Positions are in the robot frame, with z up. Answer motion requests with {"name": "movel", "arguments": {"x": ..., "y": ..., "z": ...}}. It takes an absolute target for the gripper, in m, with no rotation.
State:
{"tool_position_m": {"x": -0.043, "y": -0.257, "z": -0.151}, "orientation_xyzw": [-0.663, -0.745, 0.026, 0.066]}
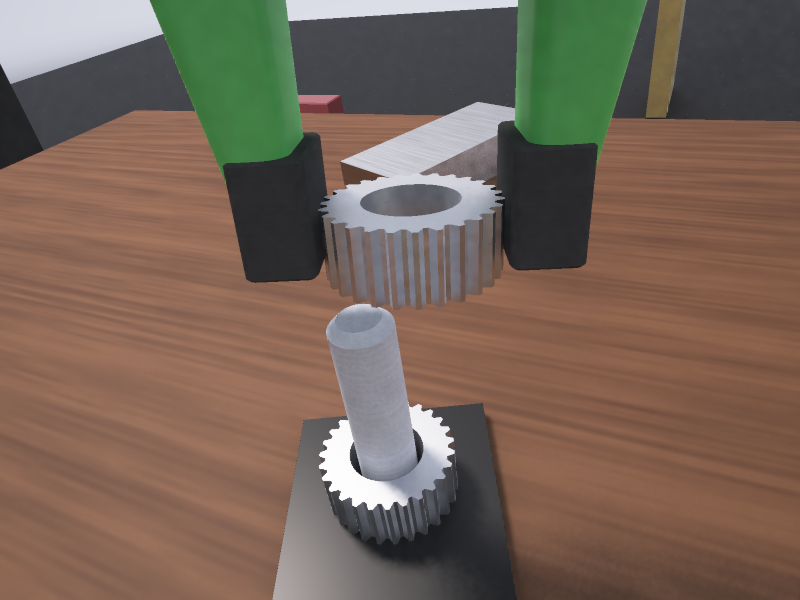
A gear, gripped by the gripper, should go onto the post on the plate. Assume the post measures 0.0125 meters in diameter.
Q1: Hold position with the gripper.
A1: {"name": "movel", "arguments": {"x": -0.043, "y": -0.257, "z": -0.151}}
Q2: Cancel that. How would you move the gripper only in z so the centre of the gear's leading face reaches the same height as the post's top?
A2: {"name": "movel", "arguments": {"x": -0.043, "y": -0.257, "z": -0.160}}
